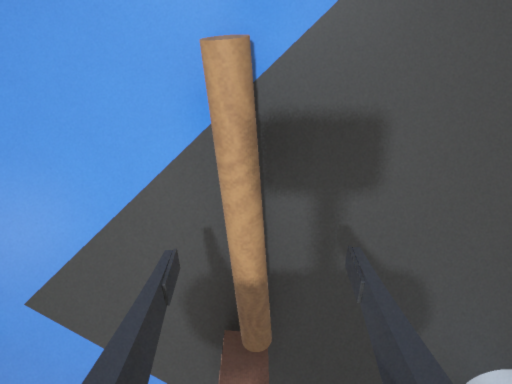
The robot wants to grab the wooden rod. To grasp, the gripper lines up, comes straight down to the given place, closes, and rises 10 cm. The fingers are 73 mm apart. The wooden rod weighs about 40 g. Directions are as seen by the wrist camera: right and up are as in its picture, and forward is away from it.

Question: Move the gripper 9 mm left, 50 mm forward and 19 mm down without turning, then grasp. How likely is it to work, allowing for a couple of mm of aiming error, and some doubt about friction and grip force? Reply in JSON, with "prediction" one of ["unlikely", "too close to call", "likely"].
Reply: {"prediction": "too close to call"}

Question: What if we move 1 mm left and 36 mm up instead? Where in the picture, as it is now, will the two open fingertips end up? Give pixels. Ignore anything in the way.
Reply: [175, 175] and [343, 172]

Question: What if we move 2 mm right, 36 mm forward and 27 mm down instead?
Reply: [198, 295] and [332, 293]
